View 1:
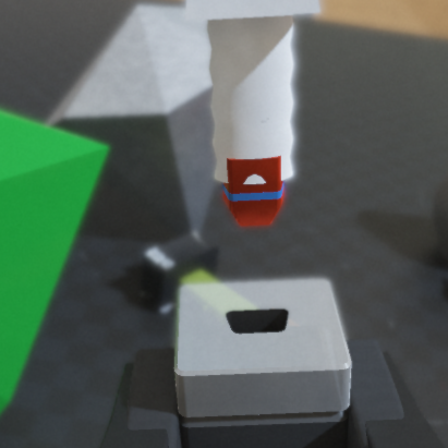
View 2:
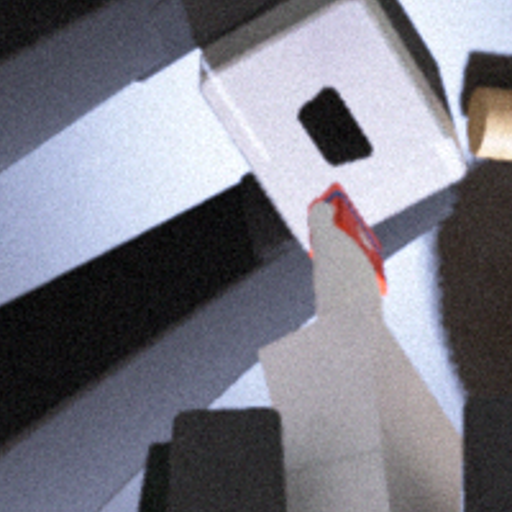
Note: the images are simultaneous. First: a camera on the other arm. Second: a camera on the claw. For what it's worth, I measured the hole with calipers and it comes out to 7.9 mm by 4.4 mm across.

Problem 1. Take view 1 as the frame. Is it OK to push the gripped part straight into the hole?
Yes. It's lined up and straight, so push it straight in.
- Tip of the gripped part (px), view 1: [254, 220]
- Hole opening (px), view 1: [257, 320]
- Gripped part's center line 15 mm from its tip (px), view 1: [251, 98]
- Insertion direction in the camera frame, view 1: [0.05, 0.89, 0.45]
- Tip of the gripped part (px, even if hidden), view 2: [340, 210]
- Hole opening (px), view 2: [333, 129]
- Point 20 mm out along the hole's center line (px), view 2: [346, 244]
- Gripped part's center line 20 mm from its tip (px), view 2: [356, 353]
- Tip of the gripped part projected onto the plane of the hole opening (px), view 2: [331, 129]
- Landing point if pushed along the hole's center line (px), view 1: [257, 321]
